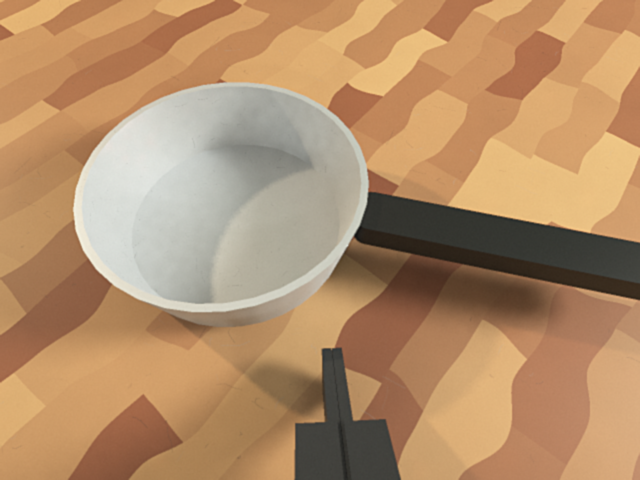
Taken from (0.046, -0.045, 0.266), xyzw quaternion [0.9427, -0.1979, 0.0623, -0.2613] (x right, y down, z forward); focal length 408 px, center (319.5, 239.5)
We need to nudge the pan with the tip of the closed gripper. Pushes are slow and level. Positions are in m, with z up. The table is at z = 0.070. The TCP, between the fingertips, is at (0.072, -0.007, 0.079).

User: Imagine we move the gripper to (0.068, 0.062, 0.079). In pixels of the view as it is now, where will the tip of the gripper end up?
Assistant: (269, 250)

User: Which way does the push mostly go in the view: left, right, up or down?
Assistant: up

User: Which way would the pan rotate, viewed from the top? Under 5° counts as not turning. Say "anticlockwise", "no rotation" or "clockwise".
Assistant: no rotation
